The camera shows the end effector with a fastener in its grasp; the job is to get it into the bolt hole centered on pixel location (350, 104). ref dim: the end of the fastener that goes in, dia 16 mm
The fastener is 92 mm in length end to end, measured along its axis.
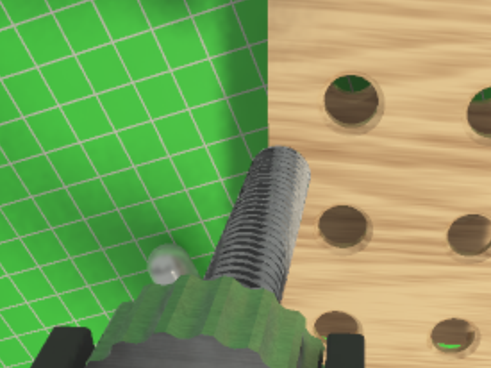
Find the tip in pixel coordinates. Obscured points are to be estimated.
(281, 172)
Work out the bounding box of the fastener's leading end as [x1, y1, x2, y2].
[253, 146, 308, 197]
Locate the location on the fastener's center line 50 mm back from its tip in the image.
(246, 280)
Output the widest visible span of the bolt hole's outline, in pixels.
55 px
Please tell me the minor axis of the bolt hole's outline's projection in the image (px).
53 px
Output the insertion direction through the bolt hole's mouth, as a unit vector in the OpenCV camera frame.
[0.00, -0.57, 0.82]
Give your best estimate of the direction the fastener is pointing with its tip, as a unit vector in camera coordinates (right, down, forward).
[0.04, -0.56, 0.82]
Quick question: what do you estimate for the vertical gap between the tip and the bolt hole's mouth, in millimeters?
42 mm
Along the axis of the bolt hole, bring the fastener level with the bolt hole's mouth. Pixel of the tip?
(294, 112)
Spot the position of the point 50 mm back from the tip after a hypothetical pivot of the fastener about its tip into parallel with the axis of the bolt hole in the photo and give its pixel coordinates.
(257, 281)
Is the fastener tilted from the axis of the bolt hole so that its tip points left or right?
Right
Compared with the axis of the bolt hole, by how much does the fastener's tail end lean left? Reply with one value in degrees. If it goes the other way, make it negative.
+3
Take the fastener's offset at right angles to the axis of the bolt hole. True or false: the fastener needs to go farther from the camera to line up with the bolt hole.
False
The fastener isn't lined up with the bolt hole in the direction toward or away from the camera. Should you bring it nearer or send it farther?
Nearer
